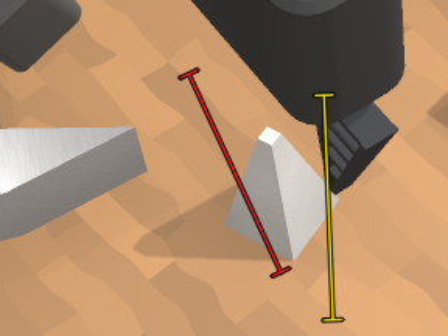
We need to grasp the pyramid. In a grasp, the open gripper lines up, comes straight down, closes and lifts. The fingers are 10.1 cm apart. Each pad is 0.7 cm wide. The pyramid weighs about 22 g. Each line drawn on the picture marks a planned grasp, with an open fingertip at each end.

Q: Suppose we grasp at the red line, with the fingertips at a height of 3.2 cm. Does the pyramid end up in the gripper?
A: No.
